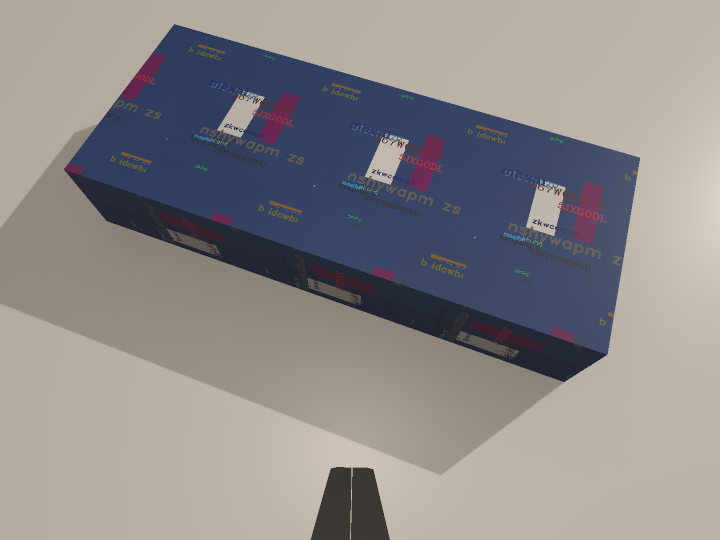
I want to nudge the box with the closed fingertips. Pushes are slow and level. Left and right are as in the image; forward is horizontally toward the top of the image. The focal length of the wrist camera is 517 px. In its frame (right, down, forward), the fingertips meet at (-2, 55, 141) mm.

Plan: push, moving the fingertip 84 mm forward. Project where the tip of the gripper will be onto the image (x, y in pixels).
(352, 211)

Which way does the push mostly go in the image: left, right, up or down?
up

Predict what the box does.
It slides along with almost no turn.
